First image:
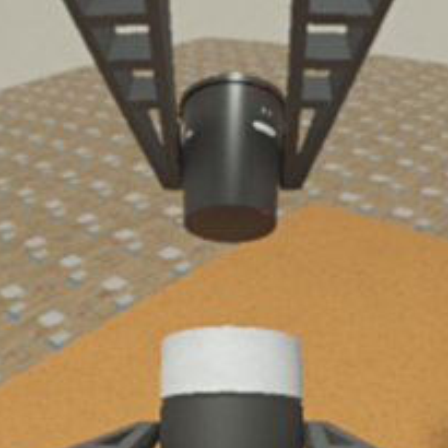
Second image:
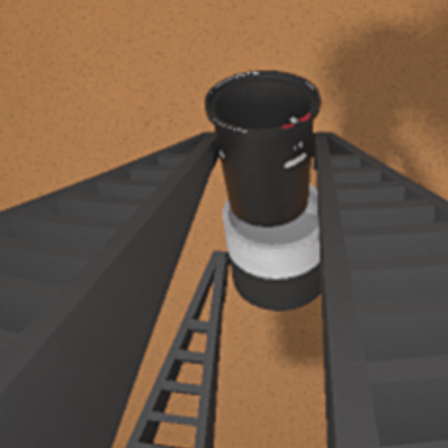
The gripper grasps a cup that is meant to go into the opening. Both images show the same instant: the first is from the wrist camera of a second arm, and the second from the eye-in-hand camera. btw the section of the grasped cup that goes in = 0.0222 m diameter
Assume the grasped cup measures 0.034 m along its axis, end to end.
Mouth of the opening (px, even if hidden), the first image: (231, 345)
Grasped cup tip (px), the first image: (229, 225)
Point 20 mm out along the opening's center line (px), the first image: (232, 271)
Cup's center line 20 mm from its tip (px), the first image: (231, 152)
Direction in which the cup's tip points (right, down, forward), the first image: [0.02, 0.92, -0.39]
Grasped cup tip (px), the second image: (268, 199)
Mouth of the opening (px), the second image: (275, 210)
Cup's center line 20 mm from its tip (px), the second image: (265, 142)
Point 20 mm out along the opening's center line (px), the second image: (272, 164)
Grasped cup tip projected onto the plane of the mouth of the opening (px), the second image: (273, 256)
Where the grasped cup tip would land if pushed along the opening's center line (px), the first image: (228, 323)
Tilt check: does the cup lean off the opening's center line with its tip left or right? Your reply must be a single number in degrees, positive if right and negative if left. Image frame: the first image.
0
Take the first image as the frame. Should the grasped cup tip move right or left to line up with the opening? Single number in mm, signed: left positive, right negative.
-0.8
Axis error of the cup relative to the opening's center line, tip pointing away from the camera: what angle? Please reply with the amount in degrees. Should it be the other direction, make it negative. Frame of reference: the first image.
0
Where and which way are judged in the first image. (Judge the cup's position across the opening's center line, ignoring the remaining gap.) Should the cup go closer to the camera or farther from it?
Farther
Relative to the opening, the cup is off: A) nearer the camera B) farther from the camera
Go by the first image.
A
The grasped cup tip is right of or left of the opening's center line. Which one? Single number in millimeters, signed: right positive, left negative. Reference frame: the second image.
-1.9
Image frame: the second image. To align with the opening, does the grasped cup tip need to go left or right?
Right
